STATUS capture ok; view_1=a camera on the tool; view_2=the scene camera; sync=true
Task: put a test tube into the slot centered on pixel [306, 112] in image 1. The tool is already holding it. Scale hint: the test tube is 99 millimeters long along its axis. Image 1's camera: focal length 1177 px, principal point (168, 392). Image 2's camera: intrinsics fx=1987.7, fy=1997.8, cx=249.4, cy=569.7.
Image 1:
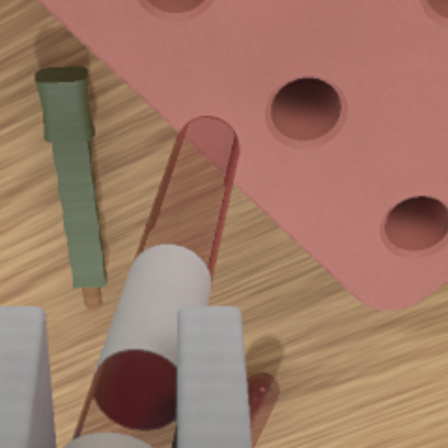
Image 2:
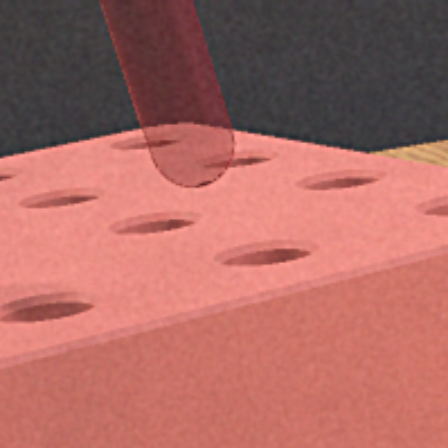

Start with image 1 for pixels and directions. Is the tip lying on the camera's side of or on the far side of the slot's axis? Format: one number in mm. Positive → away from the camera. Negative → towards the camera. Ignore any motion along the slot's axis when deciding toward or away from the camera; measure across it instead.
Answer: -4.1
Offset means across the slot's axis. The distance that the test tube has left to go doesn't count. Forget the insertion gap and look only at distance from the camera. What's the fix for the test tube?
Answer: Move it away from the camera.
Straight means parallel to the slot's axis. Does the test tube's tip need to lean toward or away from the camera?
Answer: It needs to lean toward the camera.
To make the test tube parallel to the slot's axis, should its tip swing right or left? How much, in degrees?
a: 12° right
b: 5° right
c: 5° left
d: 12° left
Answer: c
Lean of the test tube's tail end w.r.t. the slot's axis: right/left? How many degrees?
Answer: 5° left
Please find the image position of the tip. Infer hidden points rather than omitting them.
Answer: (210, 137)
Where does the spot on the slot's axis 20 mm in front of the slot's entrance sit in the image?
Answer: (315, 178)
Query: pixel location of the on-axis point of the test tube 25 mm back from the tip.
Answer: (192, 202)
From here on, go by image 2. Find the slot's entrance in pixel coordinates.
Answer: (266, 252)
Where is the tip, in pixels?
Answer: (204, 184)
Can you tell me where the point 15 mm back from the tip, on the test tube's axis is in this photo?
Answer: (165, 60)
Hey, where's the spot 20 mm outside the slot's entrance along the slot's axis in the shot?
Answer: (248, 92)
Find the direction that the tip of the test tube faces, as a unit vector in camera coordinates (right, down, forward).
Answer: [0.30, 0.86, 0.41]
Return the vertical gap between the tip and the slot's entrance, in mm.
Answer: 12.2
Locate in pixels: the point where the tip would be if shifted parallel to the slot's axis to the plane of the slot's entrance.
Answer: (217, 286)
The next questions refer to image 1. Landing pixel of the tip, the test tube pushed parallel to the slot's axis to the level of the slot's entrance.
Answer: (209, 99)
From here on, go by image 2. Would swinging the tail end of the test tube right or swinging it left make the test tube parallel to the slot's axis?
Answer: right
